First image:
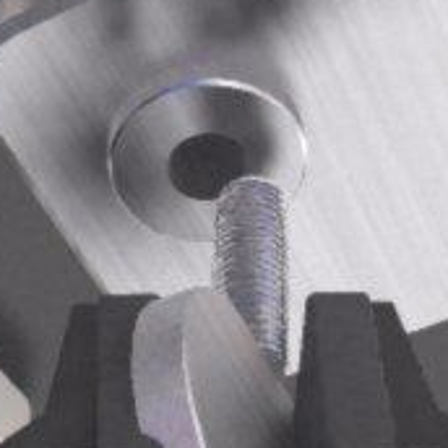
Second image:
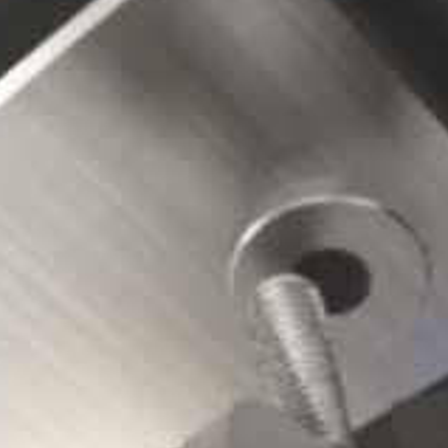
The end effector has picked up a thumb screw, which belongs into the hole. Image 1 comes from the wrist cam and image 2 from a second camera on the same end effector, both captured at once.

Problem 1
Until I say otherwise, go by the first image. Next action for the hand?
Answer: Swing the thumb screw's tail end 5° right, pivoting on its tip. Shift the thumb screw 4.5 mm left and 2.2 mm to the near side. Then slide it straight in.
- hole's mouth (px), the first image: (207, 167)
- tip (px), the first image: (252, 203)
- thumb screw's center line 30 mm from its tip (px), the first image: (244, 401)
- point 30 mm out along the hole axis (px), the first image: (220, 357)
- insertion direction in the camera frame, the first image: [0.00, -0.71, 0.70]
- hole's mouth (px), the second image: (330, 282)
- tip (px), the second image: (284, 303)
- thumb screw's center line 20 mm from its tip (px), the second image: (308, 429)
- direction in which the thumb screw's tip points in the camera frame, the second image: [-0.09, -0.70, 0.71]
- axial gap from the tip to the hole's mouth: 4.4 mm
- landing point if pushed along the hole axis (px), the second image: (283, 279)
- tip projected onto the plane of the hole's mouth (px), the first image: (250, 179)

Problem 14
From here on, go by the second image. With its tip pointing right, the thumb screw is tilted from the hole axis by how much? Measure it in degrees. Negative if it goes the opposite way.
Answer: -5

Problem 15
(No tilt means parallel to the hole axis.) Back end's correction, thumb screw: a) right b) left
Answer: b
